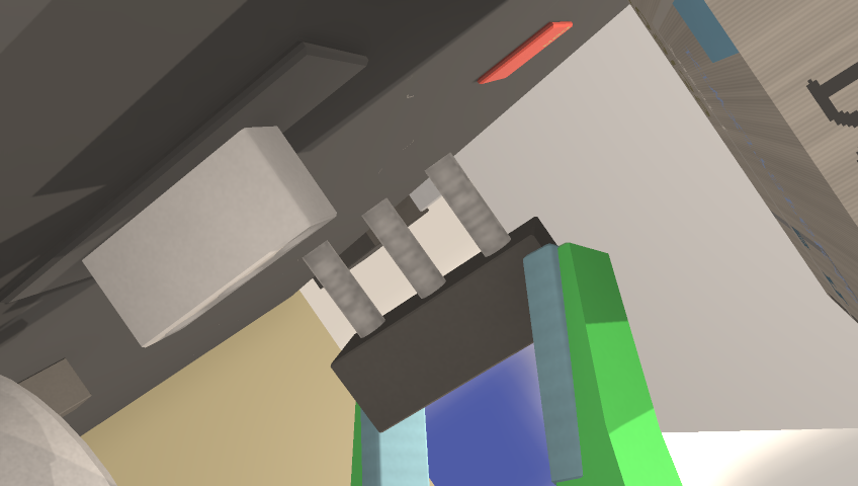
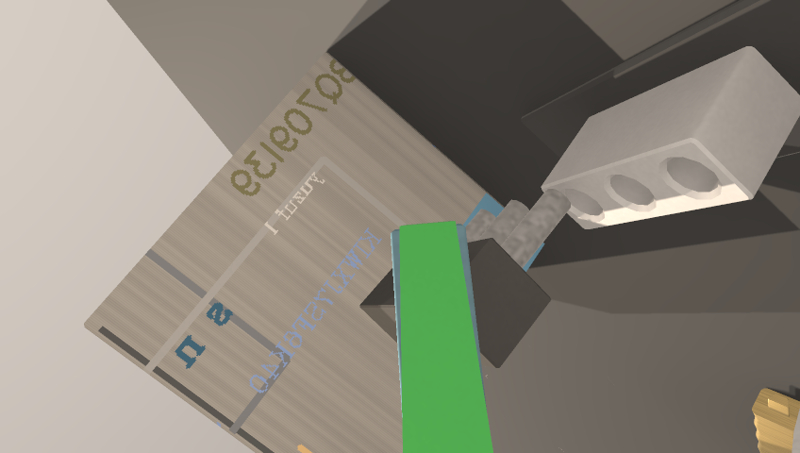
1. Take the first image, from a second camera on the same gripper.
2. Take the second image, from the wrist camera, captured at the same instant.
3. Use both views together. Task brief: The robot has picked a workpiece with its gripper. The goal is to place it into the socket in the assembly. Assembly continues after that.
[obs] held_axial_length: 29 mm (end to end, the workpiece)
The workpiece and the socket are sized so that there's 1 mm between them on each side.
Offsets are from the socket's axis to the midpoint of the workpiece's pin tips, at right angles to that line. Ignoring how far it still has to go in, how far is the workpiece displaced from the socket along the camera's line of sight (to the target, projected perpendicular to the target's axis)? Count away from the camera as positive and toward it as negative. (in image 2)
+20 mm

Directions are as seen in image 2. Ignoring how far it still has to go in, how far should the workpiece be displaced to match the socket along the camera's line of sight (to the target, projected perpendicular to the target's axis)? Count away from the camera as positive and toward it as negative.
-20 mm

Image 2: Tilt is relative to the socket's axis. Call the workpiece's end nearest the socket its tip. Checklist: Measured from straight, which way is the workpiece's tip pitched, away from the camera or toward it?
The tip is pitched 2° away from the camera.

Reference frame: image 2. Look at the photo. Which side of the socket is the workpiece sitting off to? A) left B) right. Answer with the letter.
A

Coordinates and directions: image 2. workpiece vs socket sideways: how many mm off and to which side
13 mm, left

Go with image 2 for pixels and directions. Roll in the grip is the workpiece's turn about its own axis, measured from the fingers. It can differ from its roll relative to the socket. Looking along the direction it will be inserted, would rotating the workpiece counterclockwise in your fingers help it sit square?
Yes

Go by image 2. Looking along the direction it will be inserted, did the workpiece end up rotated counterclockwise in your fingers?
No

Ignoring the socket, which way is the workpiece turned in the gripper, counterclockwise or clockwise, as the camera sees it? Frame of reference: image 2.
It's turned clockwise in the gripper.

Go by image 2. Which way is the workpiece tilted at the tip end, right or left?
Right

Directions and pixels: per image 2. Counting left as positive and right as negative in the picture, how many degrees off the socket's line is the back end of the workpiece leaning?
4°

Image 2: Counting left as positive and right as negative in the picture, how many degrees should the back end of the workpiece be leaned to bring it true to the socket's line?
-4°
